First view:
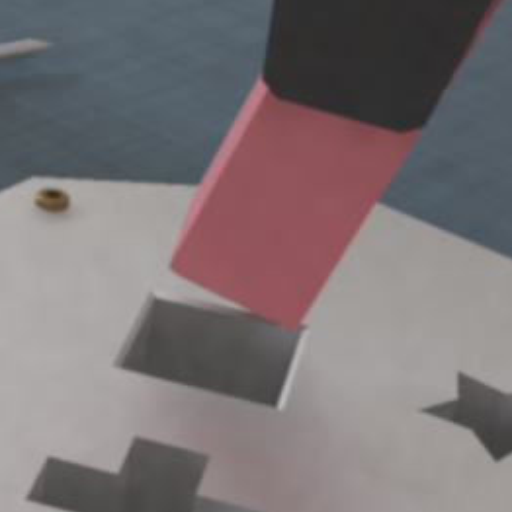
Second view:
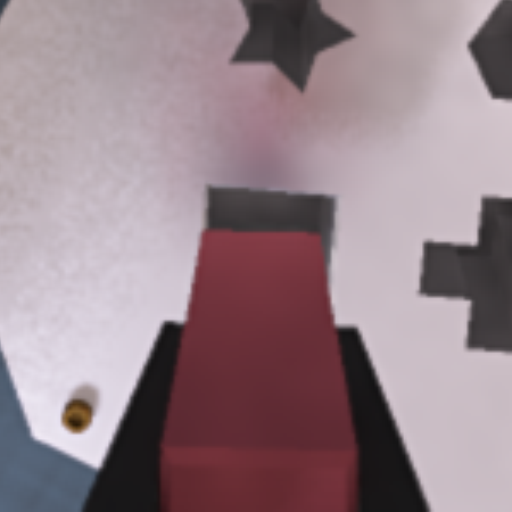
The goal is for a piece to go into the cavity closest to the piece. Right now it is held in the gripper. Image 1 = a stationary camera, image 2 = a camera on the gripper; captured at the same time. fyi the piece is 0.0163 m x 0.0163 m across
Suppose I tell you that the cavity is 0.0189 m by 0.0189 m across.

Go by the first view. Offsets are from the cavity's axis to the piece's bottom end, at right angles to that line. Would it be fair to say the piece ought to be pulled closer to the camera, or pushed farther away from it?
pulled
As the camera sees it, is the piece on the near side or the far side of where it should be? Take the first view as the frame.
the far side
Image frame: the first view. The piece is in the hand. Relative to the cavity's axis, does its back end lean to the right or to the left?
right
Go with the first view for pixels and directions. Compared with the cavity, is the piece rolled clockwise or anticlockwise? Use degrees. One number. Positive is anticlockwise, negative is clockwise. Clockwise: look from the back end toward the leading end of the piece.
4.0
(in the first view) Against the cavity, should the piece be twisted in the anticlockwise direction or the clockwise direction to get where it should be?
clockwise
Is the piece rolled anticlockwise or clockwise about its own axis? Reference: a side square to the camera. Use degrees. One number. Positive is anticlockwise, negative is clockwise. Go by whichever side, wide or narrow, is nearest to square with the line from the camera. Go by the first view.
7.4
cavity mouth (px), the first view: x=214, y=346
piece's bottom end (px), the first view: x=237, y=271
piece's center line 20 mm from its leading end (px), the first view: x=317, y=135
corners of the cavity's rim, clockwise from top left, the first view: x=155, y=292, x=303, y=327, x=277, y=405, x=119, y=365
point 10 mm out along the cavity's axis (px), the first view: x=227, y=274
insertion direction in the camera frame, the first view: [-0.12, 0.86, 0.50]
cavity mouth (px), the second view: x=267, y=254
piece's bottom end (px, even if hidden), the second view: x=259, y=294
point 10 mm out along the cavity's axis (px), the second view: x=267, y=301
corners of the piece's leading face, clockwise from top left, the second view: x=208, y=235, x=312, y=238, x=312, y=354, x=205, y=352
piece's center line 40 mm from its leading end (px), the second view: x=258, y=453
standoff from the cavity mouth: 10 mm
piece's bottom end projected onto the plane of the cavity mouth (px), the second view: x=260, y=247
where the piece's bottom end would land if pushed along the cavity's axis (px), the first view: x=223, y=343
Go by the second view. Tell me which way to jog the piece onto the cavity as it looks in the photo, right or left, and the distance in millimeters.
Right, 1 millimeter
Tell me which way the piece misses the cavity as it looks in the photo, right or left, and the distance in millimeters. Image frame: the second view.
Left, 1 millimeter
